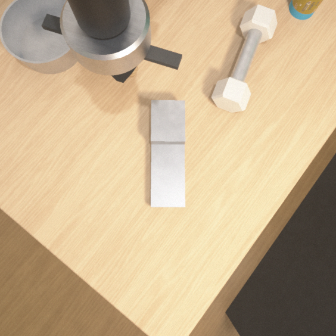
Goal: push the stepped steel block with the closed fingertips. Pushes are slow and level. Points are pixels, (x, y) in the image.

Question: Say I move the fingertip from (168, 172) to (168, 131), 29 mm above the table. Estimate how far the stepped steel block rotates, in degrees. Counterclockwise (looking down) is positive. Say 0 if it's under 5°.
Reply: 0
